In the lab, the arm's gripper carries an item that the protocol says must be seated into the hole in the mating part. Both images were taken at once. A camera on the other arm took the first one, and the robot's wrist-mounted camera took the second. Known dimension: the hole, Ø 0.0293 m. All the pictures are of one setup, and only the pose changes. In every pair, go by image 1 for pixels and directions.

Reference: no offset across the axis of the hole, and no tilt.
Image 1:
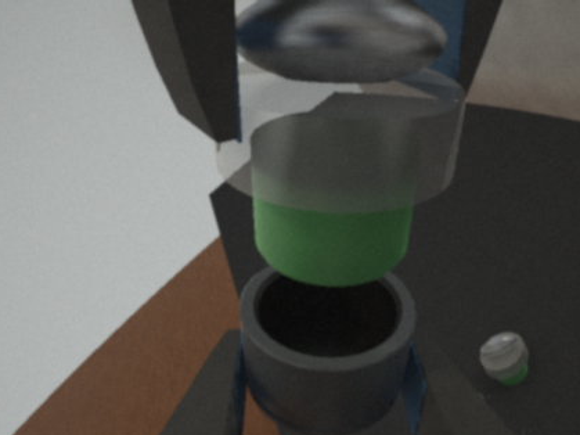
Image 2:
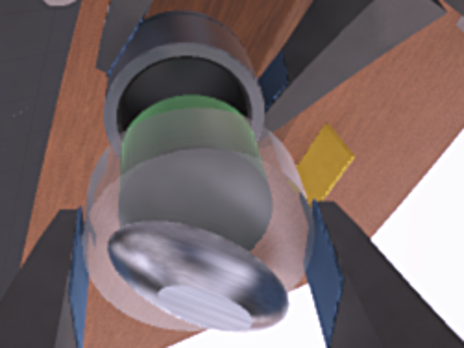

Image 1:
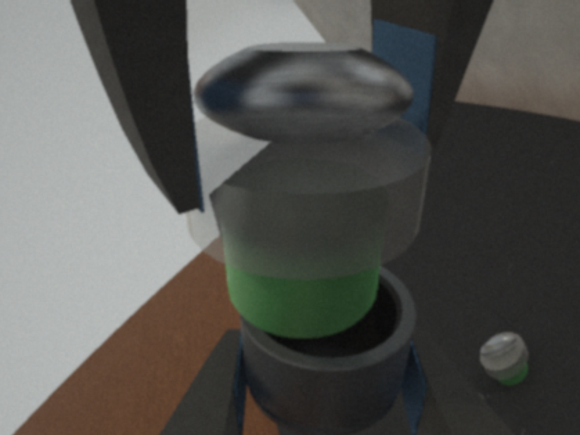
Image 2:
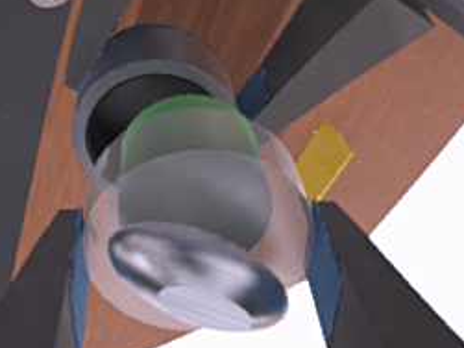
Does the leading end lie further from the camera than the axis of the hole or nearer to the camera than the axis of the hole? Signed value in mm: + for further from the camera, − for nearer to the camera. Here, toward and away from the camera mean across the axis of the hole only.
-4.0

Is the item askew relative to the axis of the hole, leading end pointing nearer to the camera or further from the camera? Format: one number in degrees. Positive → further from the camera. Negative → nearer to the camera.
0

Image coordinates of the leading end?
(302, 288)

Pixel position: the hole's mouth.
(328, 302)

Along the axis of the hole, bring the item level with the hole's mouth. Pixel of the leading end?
(302, 314)

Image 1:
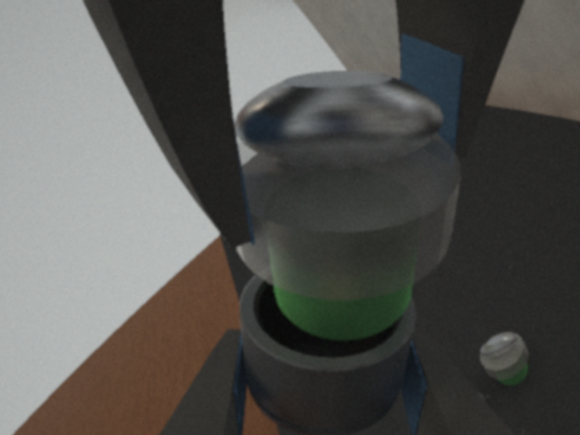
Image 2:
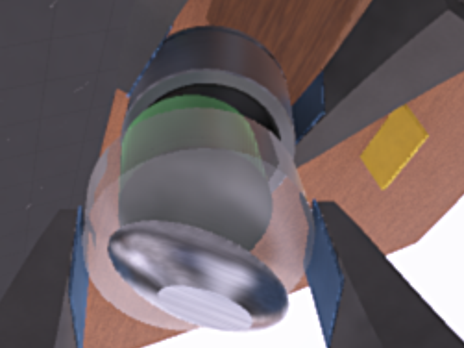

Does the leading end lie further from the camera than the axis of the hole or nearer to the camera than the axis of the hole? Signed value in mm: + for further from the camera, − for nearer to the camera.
+2.3

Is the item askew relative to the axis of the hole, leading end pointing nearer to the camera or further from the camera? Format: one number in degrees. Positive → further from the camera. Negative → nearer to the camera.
+6

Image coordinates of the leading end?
(343, 289)

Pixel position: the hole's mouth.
(328, 302)

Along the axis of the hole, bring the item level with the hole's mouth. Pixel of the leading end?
(343, 296)

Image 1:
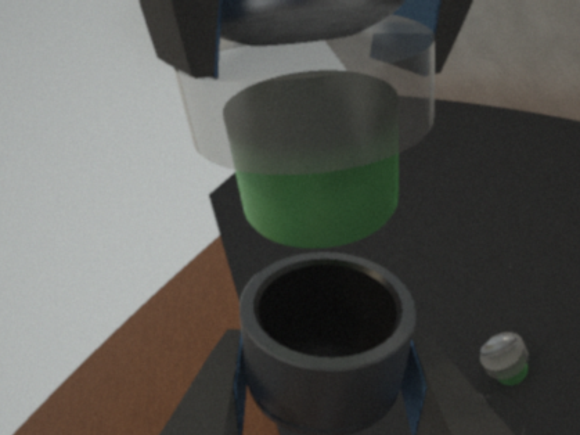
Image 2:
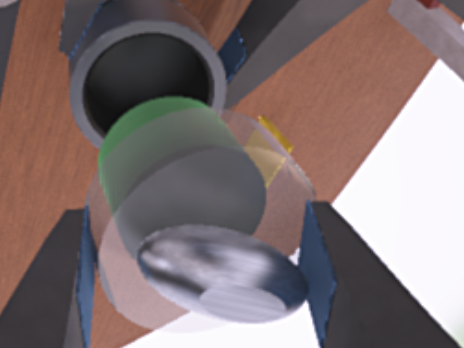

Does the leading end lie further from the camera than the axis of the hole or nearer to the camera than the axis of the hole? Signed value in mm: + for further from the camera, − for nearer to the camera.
+2.7

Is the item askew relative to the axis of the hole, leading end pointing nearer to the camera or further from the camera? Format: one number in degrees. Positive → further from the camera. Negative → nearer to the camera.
+5

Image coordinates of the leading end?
(321, 202)

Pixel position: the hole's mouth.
(328, 302)

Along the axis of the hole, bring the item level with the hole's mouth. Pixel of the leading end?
(318, 293)

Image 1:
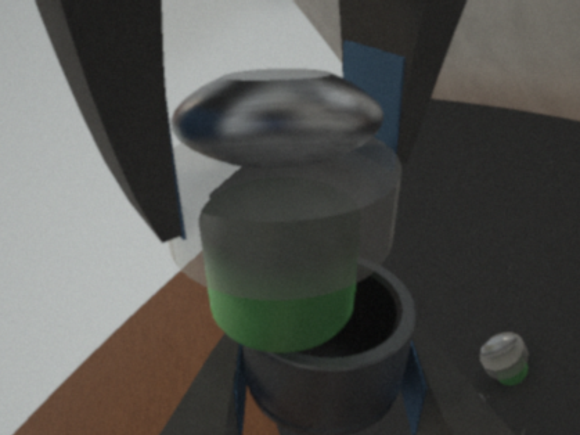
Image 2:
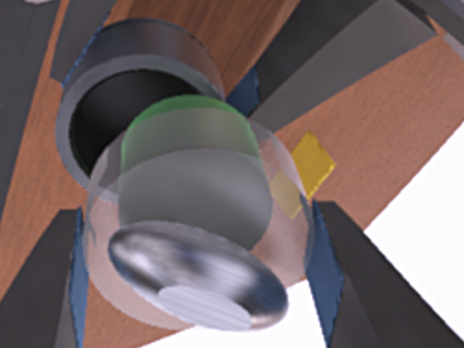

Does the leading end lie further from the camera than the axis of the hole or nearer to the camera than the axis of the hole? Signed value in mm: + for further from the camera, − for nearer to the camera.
-3.1

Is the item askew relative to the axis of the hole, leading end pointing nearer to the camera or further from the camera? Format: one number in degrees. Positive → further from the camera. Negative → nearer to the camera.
0

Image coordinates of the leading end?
(282, 303)

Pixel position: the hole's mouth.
(328, 302)

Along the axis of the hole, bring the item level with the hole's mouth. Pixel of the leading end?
(282, 311)

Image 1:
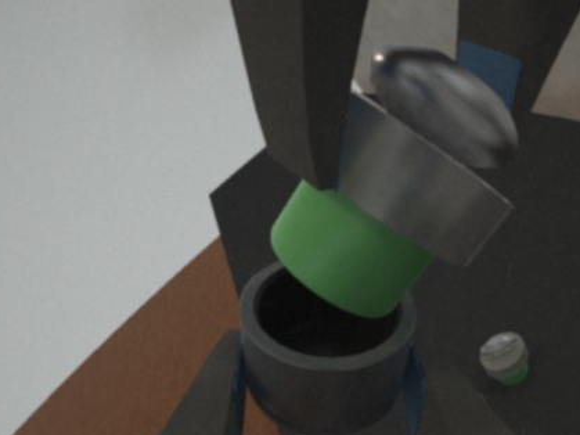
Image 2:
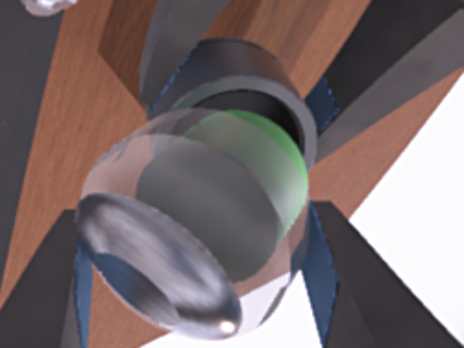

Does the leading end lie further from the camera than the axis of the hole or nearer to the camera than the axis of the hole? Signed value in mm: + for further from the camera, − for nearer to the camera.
-0.3

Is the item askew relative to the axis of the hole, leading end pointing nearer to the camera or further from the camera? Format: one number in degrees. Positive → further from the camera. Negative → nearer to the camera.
-14

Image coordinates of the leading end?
(330, 271)

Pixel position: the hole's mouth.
(328, 302)

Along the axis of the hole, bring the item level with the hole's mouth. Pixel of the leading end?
(329, 303)
